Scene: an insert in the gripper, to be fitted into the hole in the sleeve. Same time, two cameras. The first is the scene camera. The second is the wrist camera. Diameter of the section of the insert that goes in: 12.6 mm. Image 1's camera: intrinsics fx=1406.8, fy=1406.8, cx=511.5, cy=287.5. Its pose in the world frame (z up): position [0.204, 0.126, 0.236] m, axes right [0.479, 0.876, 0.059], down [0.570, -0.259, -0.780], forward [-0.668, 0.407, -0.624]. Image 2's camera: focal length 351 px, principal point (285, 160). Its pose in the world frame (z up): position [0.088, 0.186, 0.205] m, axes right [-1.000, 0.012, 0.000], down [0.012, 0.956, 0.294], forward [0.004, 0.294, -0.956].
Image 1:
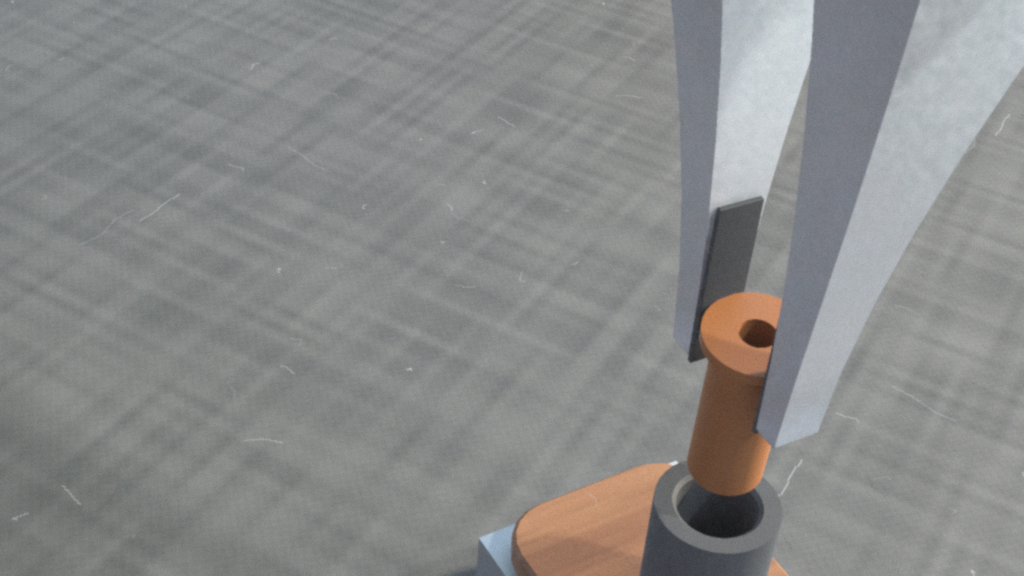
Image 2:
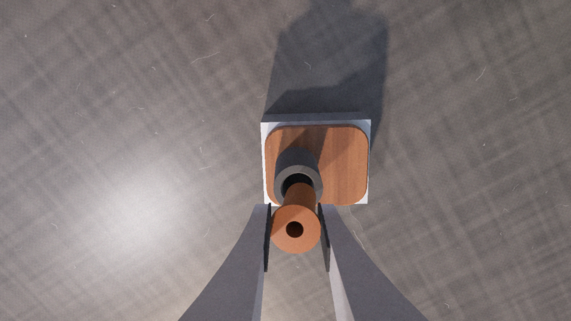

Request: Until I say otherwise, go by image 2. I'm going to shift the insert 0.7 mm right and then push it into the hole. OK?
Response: No. That move goes the wrong way. Swing the insert's tail end 6° right and 5° away from the camera, pivoting on its tip. Shift the insert 0.7 mm left. Then guide it straight in.
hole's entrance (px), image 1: (718, 503)
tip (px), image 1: (725, 464)
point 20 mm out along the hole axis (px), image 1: (736, 418)
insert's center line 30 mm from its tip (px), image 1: (755, 343)
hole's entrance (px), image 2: (298, 188)
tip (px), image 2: (300, 197)
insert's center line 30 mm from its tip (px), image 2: (295, 226)
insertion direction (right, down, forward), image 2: [0.00, -0.29, 0.96]
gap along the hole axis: 8.6 mm
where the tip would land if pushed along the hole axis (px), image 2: (299, 189)
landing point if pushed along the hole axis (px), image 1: (717, 499)
